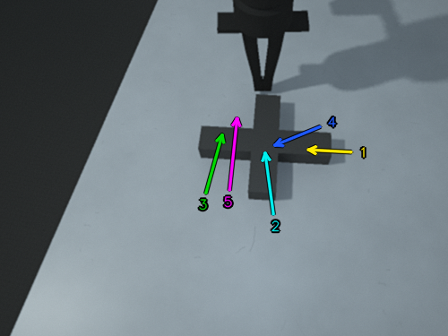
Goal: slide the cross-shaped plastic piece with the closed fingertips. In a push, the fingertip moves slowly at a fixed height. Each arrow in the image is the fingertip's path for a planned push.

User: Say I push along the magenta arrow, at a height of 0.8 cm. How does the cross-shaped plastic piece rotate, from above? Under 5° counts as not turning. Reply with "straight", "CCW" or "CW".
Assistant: CW
